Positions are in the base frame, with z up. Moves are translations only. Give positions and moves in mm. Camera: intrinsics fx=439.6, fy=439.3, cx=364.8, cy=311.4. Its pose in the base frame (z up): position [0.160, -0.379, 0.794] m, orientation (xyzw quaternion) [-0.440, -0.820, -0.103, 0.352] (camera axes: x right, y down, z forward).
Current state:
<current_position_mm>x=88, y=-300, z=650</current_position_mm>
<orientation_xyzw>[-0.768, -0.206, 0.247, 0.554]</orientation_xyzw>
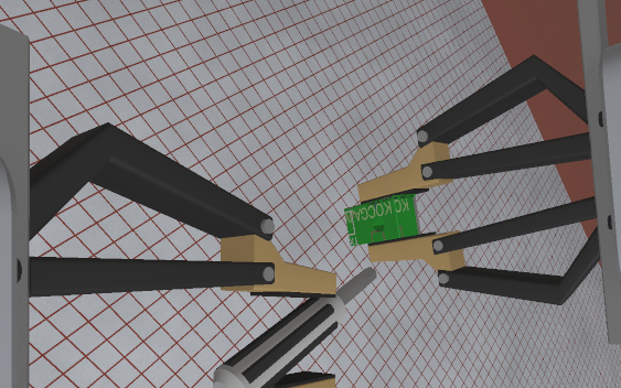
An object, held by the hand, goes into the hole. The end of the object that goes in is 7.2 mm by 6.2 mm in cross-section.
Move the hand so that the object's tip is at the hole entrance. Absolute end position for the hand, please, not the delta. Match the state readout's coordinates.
x=65, y=-309, z=652
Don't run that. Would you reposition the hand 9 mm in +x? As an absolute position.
x=97, y=-300, z=650
